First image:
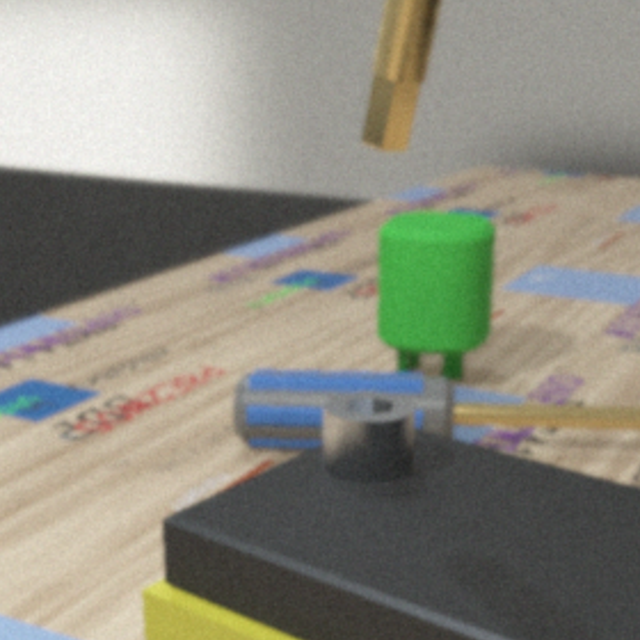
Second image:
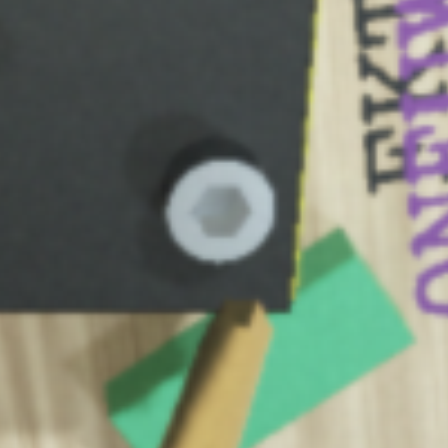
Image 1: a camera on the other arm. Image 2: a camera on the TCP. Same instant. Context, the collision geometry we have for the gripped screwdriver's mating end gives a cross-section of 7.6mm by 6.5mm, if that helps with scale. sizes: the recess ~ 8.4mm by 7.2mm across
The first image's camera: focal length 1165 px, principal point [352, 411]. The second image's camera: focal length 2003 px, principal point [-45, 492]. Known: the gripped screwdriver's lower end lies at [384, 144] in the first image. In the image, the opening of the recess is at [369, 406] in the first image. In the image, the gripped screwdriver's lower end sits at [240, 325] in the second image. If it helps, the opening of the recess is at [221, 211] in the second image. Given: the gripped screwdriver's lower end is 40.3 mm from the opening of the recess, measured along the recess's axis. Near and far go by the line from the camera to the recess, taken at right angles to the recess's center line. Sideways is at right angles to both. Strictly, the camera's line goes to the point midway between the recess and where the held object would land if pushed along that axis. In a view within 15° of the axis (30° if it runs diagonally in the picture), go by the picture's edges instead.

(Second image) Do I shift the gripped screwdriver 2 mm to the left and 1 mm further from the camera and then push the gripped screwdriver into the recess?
Not yet. That move goes the wrong way. Swing the gripped screwdriver's rear end 13° to the right and 7° further from the camera, pivoting on its tip. Shift the gripped screwdriver 2 mm to the right and 1 mm further from the camera. Then guide it straight in.
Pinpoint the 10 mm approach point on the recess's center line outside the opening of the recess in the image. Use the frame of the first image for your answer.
[370, 344]
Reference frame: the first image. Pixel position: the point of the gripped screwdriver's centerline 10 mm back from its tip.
[398, 75]
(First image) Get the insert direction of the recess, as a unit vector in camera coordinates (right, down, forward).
[-0.01, 0.94, 0.34]
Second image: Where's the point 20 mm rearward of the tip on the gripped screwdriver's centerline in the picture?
[218, 389]
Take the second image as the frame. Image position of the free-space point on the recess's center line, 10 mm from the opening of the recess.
[230, 237]
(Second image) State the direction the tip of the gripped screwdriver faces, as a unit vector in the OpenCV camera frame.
[0.24, -0.42, 0.87]
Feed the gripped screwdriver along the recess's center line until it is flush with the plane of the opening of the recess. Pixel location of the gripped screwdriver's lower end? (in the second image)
[202, 207]
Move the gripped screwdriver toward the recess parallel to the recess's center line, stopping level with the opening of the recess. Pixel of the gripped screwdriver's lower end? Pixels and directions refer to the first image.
[380, 410]
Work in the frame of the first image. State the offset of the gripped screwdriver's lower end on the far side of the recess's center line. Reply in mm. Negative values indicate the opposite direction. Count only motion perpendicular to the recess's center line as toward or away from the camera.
-2
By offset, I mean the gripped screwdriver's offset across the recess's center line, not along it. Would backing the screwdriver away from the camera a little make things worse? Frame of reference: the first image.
No
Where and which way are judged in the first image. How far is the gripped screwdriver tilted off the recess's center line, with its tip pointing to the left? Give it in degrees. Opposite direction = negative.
+10
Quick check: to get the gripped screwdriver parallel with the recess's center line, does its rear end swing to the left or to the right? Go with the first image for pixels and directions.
left
